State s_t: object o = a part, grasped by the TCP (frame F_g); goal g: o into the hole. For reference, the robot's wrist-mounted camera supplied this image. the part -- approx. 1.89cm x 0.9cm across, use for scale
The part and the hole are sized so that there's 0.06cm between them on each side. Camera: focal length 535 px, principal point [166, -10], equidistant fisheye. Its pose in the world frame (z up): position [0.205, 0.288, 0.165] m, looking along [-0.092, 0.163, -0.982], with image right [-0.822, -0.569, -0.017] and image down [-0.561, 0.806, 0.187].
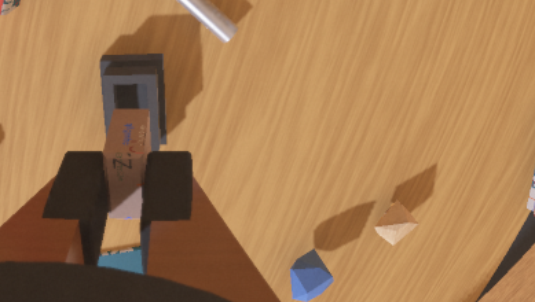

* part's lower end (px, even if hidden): [133, 139]
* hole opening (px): [131, 114]
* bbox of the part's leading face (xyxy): [117, 110, 148, 166]
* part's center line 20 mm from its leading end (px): [126, 183]
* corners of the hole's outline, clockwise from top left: [113, 84], [146, 83], [150, 142], [117, 143]
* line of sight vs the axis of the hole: 25 degrees
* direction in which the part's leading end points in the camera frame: [0.03, -0.26, 0.96]
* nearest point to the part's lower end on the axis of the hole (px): [124, 151]
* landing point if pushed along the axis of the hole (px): [139, 103]
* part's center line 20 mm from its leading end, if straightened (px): [127, 177]
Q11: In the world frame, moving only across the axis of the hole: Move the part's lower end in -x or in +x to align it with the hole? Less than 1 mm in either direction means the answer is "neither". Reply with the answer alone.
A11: neither
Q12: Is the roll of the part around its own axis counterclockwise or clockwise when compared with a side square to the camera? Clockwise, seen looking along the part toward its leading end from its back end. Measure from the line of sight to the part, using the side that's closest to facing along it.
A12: counterclockwise
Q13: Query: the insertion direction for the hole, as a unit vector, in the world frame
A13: [0.00, 0.00, -1.00]
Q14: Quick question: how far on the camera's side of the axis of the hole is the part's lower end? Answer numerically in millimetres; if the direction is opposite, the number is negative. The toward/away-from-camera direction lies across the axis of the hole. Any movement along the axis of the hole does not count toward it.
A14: 4.1
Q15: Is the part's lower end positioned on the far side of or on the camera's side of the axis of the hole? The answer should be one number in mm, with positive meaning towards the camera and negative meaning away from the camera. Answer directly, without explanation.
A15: 4.1
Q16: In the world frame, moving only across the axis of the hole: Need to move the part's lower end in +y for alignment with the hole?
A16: yes
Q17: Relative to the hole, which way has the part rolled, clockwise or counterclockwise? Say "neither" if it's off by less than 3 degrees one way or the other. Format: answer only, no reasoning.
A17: neither
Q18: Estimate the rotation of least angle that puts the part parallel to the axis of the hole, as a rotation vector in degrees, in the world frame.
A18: [4, 2, 0]
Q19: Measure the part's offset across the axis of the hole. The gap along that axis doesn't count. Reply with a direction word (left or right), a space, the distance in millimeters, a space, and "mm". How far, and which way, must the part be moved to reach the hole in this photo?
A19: left 1.7 mm
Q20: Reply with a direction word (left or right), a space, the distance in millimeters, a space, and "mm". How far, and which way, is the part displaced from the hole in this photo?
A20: right 1.7 mm
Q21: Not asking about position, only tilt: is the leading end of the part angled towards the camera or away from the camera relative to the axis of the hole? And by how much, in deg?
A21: towards, 5 degrees
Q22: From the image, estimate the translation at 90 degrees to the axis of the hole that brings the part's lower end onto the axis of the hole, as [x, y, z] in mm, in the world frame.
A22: [-0.1, 4.4, 0.0]
